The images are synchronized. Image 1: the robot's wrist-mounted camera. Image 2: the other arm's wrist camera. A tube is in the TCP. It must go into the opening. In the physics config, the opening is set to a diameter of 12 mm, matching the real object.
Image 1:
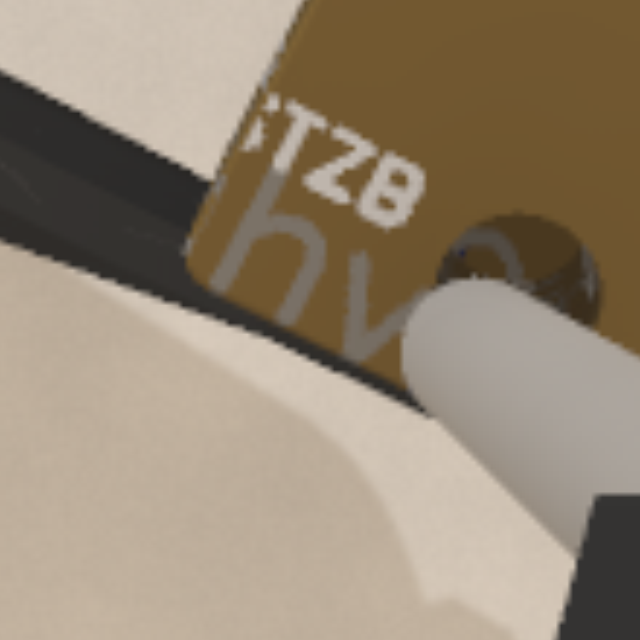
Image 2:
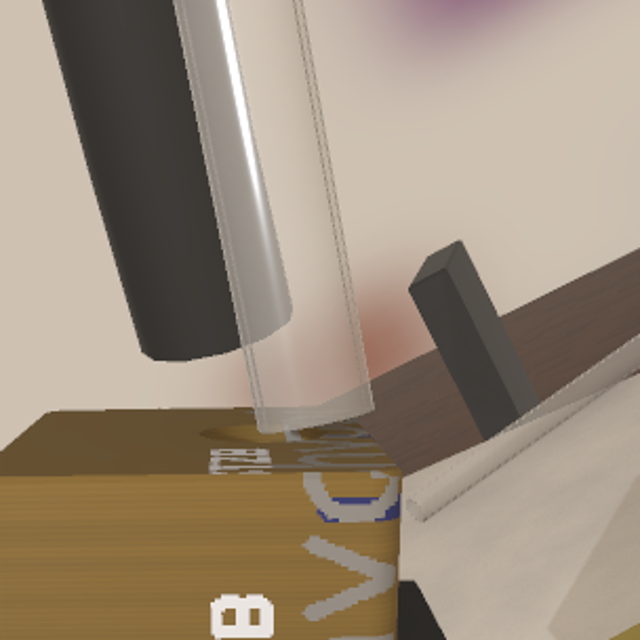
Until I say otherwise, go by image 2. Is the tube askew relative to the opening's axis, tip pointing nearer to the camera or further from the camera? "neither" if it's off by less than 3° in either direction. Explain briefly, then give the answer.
If it were straight, the tube would be seen about 83° from end-on
It's seen about 85° from end-on
Its back end leans 85 - 83 = 2° further from the camera, so its tip points nearer to the camera
Answer: neither
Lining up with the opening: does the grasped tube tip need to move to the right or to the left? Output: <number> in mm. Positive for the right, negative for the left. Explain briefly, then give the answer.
Tip at (316,420), opening at (263,433)
Gap along the axis ≈ 1.2 mm
Pushed straight in, it lands at (316,433)
Its miss has a component of 53.0 px to the right
Scale that way ≈ 10.74 px/mm
Offset = 53.0 / 10.74 = 4.9 mm
Answer: -4.9
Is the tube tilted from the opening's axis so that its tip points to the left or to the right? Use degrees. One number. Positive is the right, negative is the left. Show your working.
Tip at (316,420)
30 mm back along its center line: (252,81)
If it were straight, that would be at (320,69)
The difference has a component of 67.8 px to the left
At about 11.63 px/mm, that's 67.8 / 11.63 = 5.8 mm
Its back end leans asin(5.8 / 30) = 11° that way, so its tip points to the right
Answer: 11
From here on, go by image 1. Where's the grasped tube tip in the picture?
(476,353)
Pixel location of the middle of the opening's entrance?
(518,295)
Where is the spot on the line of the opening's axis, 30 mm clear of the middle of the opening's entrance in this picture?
(522,404)
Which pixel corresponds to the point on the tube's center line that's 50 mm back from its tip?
(593,441)
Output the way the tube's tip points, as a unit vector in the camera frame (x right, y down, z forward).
[-0.25, -0.15, 0.96]
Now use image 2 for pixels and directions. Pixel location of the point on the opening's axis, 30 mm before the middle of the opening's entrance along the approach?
(263,87)
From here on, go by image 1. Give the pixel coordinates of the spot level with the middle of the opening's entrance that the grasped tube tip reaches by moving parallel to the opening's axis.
(476,348)
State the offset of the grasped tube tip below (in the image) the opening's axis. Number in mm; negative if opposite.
3.9
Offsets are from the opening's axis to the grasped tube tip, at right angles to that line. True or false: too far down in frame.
True
